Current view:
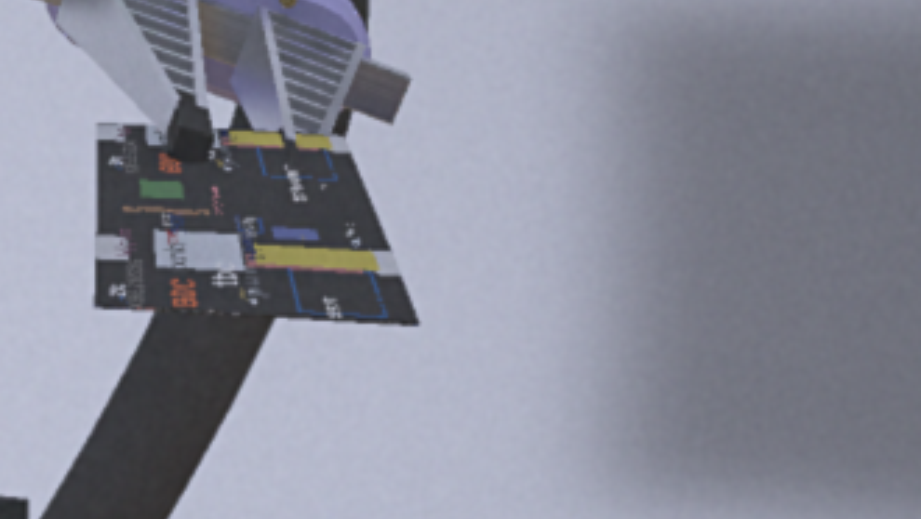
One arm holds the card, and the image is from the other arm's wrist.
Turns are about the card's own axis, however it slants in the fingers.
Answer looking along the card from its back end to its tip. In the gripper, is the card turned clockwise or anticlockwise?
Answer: clockwise
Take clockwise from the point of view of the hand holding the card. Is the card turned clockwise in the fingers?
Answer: yes
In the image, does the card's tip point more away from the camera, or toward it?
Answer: toward
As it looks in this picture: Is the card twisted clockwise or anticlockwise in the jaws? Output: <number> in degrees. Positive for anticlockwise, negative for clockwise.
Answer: 17
